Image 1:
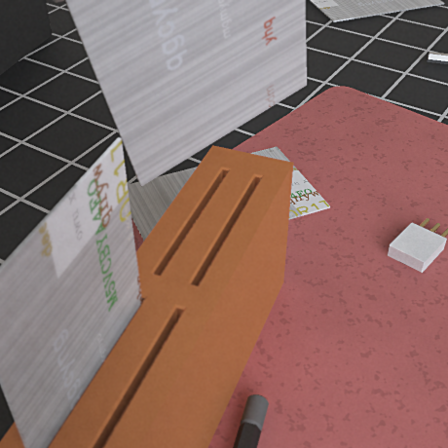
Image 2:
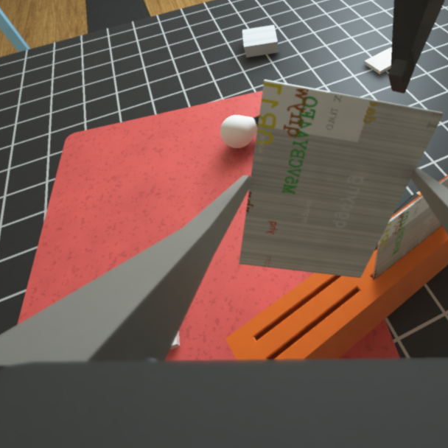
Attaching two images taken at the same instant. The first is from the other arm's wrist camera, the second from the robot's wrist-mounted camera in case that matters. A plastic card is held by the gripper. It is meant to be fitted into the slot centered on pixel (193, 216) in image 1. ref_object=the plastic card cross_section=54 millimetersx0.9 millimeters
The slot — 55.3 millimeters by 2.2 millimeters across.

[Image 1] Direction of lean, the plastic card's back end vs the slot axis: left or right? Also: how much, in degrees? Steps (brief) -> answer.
Tip at (225, 134)
30 mm back along its center line: (209, 50)
If it were straight, that would be at (225, 25)
The difference has a component of 16.7 px left
At about 4.25 px/mm, that's 16.7 / 4.25 = 3.9 mm
Its back end leans asin(3.9 / 30) = 7° that way, so its tip points right
Final answer: 7° left
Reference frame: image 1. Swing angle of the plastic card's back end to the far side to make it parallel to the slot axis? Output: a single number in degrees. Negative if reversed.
18
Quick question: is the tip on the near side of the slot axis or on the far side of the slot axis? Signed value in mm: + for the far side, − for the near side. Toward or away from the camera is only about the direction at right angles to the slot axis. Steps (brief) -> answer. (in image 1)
Image 1: tip at (225, 134), slot at (193, 216)
Image 2: tip at (300, 270), slot at (315, 322)
Let g be the gap along the axis, d the offset away from image 1's camera, and s the offset to the right in image 1
s ≈ 9.7 mm
In image 1 it looks 21.8 mm out along the axis: 0.78 g + 0.63 d - 0.02 s = 21.8
In image 2 it looks 21.7 mm out along the axis: 0.28 g - 0.72 d + 0.64 s = 21.7
Solving: g = 34.7 mm, d = -8.0 mm
Final answer: -8.0
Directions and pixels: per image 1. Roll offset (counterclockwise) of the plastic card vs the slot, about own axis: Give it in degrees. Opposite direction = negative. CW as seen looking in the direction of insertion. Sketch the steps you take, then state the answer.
Across its tip, its midline runs from (145, 183) to (301, 86)
Matched to the slot, that would run from (191, 211) to (255, 65)
So it's rolled about 36° clockwise
Final answer: -36
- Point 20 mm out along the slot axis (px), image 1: (191, 163)
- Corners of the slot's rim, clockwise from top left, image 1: (222, 168), (228, 169), (159, 273), (153, 271)
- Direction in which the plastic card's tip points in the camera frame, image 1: [0.15, 0.47, 0.87]
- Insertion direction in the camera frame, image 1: [0.02, 0.73, 0.69]
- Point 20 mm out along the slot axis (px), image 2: (313, 309)
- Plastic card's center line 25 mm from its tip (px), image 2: (312, 233)
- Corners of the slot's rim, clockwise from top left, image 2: (267, 358), (356, 287), (359, 290), (269, 362)
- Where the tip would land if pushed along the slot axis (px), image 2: (307, 298)
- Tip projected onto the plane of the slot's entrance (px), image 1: (225, 231)
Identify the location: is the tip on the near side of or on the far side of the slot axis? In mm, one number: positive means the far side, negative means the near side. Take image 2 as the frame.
12.4
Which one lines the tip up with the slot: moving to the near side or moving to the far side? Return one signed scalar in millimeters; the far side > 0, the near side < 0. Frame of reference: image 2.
-12.4
